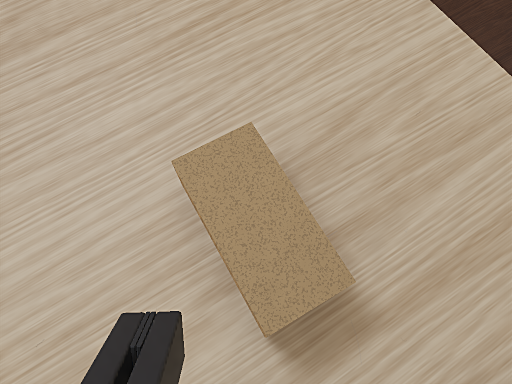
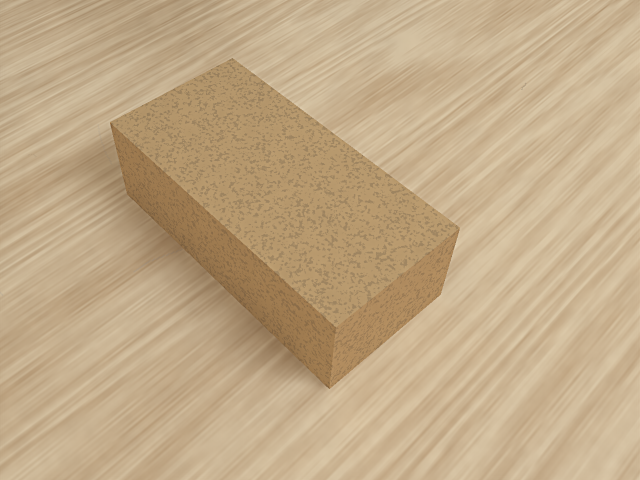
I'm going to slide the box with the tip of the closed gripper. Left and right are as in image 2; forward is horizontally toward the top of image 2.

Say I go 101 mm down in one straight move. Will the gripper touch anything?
Yes
